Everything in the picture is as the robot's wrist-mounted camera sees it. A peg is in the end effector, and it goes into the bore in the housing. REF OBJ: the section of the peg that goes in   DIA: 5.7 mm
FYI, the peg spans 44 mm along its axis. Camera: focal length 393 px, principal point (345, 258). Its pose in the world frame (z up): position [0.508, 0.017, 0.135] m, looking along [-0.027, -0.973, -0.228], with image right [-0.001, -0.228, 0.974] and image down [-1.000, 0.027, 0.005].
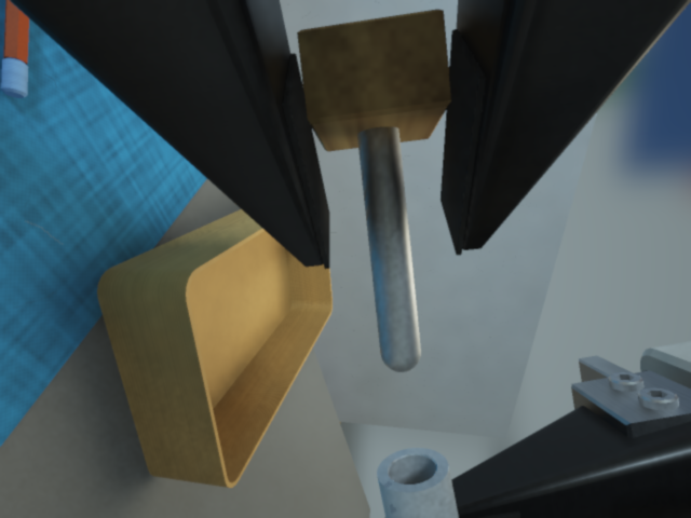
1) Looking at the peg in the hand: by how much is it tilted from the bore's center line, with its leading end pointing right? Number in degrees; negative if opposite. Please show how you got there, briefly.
Leading end at (402, 370)
30 mm back along its center line: (380, 155)
If it were straight, that would be at (360, 158)
The difference has a component of 19.8 px right
At about 7.4 px/mm, that's 19.8 / 7.4 = 2.7 mm
Its tail end leans asin(2.7 / 30) = 5° that way, so its leading end points left
=> -5

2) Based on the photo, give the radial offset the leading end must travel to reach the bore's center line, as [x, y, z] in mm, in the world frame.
[-0.3, 2.1, -1.0]

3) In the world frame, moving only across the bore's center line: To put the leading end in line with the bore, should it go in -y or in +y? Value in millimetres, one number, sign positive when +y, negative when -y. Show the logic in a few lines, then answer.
Move right ≈ -1.3 mm, along [0.19, -0.16, 0.97]
Move away from the camera ≈ -1.9 mm, along [0.04, -0.99, -0.17]
y: -1.3 × -0.16 + -1.9 × -0.99 = 2.1 mm
=> 2.1

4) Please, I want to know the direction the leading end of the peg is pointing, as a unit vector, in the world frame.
[-0.99, -0.06, 0.10]

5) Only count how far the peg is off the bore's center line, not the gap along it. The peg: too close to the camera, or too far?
Too far
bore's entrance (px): (412, 468)
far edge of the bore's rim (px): (409, 454)
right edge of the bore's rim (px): (435, 464)
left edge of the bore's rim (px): (388, 471)
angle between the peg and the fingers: 45°
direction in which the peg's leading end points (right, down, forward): [0.11, 0.99, 0.06]
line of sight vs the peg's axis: 70°
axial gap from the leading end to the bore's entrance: 13.0 mm
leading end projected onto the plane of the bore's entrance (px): (419, 458)
